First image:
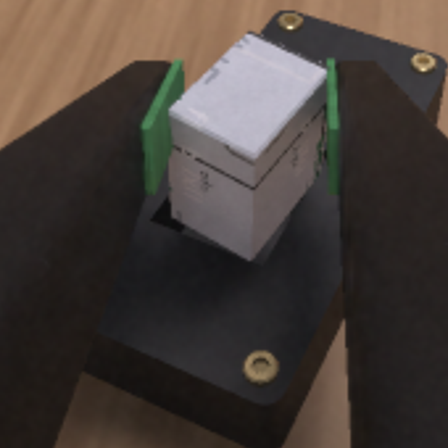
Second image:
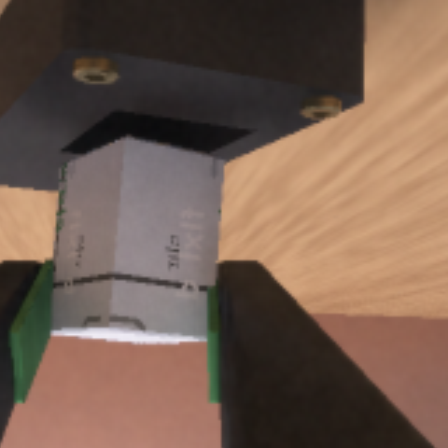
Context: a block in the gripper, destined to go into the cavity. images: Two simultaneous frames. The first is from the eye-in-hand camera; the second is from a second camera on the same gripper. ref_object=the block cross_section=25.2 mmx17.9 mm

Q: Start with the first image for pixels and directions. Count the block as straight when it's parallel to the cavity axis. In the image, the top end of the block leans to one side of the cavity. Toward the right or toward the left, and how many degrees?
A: Toward the right, 2°

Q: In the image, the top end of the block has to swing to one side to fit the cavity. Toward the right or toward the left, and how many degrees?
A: Toward the left, 2°

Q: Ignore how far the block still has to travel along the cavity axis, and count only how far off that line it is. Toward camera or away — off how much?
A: 7 mm toward the camera.

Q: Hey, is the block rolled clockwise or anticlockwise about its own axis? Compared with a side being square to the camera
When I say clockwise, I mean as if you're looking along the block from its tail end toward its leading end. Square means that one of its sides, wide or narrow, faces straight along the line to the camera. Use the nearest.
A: Clockwise

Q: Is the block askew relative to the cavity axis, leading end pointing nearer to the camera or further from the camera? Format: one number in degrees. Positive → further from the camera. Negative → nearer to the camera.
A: 2

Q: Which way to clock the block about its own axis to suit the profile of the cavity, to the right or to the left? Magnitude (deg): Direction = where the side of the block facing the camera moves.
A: 7° right

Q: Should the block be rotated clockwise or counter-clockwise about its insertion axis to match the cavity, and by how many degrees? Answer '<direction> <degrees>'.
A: counter-clockwise 7

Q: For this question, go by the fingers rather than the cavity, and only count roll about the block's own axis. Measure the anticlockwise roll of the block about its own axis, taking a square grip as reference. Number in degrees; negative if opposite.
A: -31
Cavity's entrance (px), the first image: [243, 184]
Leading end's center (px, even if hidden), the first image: [248, 195]
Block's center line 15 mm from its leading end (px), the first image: [250, 145]
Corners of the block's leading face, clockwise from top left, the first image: [247, 138], [317, 174], [249, 259], [175, 217]
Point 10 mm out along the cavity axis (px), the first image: [242, 151]
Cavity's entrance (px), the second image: [151, 141]
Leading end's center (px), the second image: [140, 159]
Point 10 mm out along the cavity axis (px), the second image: [149, 197]
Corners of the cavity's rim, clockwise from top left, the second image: [58, 151], [114, 109], [257, 130], [181, 167]
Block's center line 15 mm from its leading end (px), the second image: [132, 247]
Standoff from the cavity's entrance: 5 mm
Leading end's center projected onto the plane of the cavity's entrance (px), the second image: [141, 131]
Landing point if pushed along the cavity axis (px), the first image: [249, 211]

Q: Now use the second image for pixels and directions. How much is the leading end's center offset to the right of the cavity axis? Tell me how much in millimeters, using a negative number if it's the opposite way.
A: -2

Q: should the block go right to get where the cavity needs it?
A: yes
